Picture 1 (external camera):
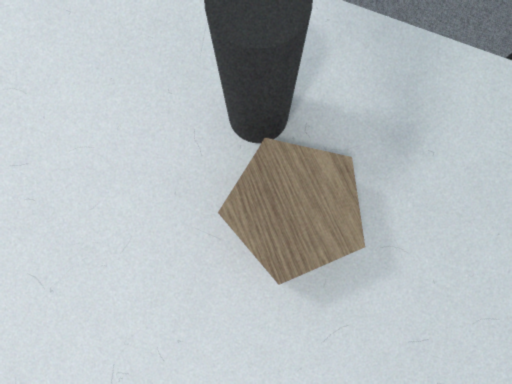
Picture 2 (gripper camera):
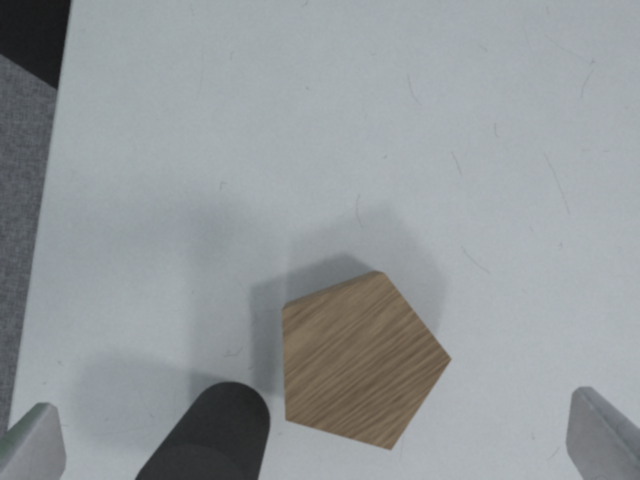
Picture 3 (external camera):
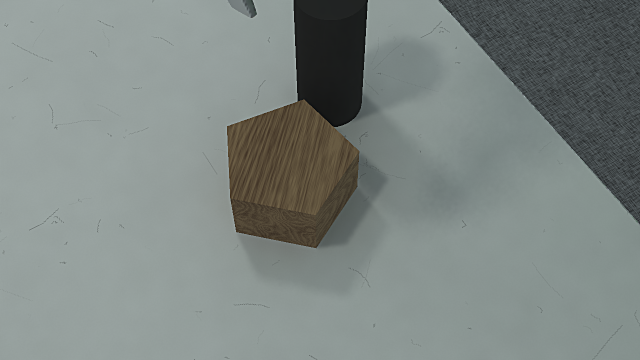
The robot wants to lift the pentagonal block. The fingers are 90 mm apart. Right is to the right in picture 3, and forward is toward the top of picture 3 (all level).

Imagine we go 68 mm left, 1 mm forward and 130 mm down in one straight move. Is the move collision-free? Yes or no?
Yes
